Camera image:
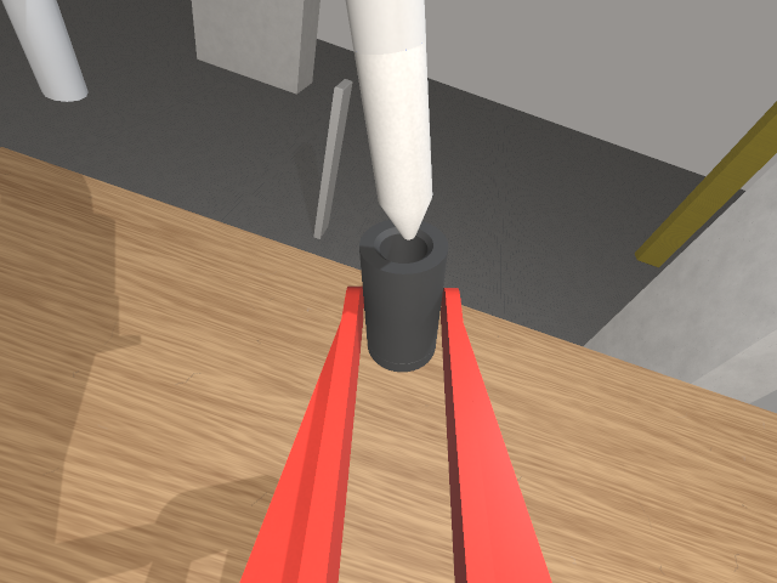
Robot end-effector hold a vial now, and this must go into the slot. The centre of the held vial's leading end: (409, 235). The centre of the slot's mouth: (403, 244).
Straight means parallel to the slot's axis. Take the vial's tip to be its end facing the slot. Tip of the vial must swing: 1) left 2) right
1
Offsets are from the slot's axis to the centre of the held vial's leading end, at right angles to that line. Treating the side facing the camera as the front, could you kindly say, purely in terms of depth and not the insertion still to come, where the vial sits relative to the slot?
In front of it
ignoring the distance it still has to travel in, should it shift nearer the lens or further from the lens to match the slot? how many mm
further from the lens, 3.2 mm
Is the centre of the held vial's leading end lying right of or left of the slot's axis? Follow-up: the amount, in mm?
1.6 mm right
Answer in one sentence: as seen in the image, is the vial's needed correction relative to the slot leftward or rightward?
Its needed correction is leftward.
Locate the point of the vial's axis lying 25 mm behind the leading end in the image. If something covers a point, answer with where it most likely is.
(400, 154)
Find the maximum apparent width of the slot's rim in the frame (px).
49
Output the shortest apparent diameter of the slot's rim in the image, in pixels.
30
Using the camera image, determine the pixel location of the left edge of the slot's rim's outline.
(379, 243)
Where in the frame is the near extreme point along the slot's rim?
(403, 259)
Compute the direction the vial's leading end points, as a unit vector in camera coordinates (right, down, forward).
[0.12, 0.69, 0.71]
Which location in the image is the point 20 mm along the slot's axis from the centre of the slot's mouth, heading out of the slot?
(404, 185)
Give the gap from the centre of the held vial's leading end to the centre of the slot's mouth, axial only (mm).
5.5
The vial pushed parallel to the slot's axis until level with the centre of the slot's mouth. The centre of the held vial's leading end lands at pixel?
(408, 250)
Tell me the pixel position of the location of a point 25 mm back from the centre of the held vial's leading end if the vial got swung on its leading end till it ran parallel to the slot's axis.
(412, 153)
